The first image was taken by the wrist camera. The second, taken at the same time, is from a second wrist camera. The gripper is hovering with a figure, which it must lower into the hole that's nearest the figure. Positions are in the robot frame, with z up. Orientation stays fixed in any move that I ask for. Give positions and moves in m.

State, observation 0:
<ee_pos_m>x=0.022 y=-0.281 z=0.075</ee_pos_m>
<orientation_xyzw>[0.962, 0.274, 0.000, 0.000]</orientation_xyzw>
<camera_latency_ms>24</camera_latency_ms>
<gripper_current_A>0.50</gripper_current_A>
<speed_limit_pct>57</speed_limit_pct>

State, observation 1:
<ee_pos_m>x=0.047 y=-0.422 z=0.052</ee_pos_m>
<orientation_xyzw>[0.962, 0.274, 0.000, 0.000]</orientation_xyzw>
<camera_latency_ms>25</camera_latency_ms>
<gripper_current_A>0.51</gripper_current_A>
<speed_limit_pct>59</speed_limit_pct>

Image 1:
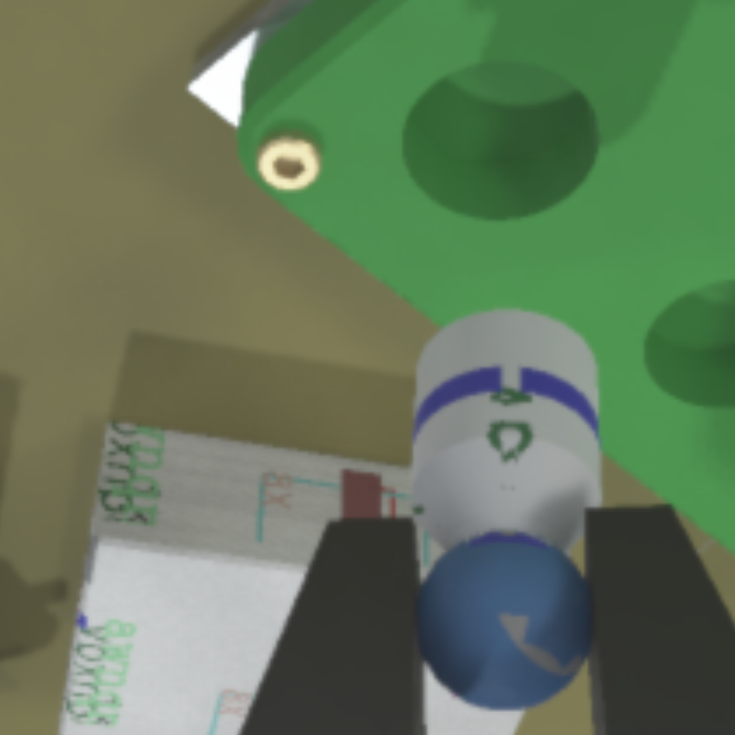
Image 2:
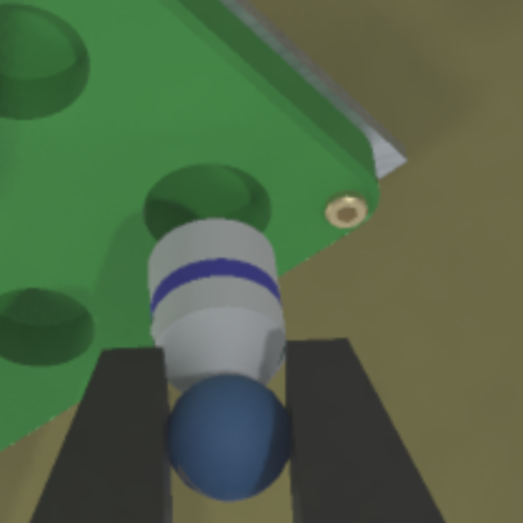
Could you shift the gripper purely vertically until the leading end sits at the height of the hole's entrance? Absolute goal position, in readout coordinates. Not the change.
x=0.047 y=-0.422 z=0.033

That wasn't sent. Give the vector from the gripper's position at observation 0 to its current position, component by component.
x=0.025 y=-0.141 z=-0.023
